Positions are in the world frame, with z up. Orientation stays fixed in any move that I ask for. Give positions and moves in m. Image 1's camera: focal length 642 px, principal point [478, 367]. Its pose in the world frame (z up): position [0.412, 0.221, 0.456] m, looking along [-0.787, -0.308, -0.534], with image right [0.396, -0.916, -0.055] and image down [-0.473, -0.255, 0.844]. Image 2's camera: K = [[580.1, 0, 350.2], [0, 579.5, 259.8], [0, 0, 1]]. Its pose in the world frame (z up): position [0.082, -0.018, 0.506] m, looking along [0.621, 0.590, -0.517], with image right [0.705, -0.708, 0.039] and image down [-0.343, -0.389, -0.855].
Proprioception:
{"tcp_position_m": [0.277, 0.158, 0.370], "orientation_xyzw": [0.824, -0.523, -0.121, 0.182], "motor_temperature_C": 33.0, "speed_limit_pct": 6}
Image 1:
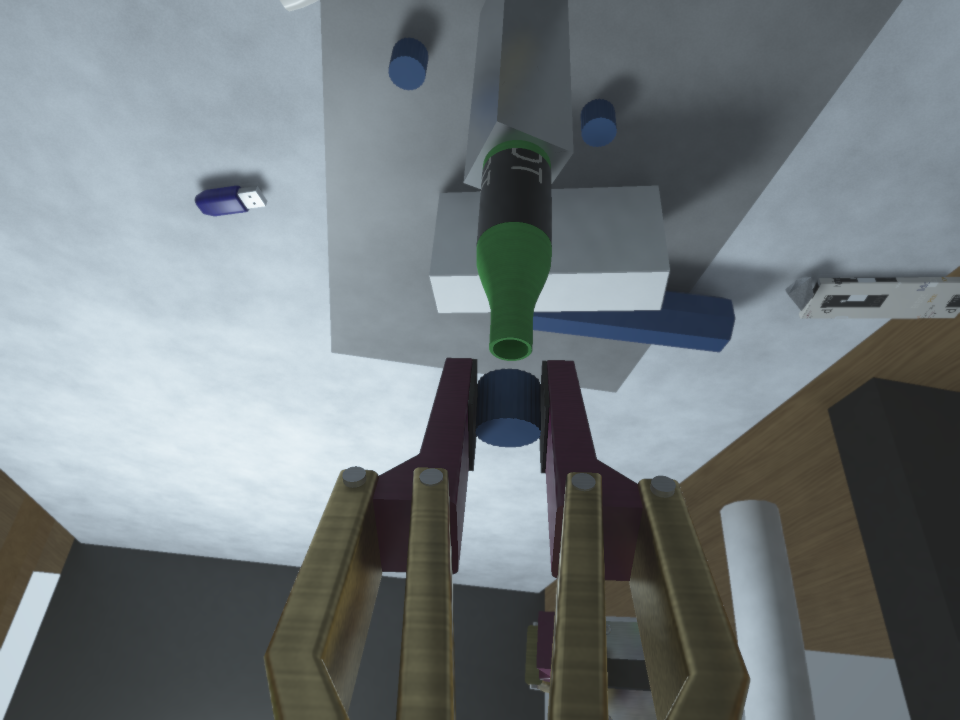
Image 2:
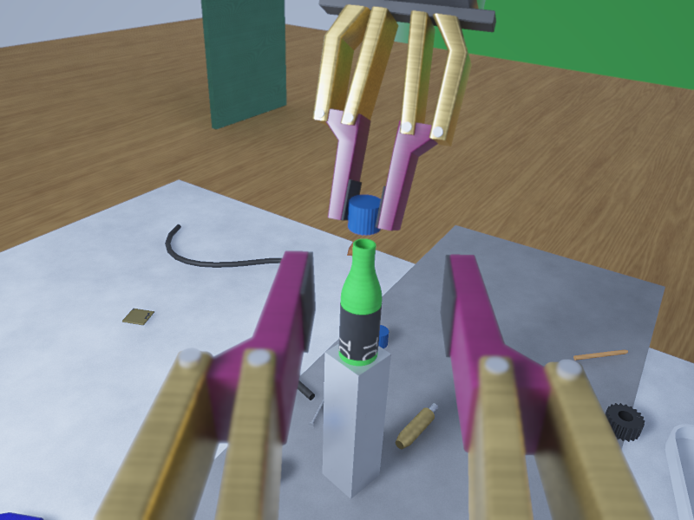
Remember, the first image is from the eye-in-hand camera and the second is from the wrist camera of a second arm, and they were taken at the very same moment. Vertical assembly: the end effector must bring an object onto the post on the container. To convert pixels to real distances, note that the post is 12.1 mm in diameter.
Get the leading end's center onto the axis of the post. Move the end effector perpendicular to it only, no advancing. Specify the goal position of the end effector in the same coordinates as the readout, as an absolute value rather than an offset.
[0.278, 0.159, 0.370]
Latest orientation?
[0.824, -0.523, -0.121, 0.182]
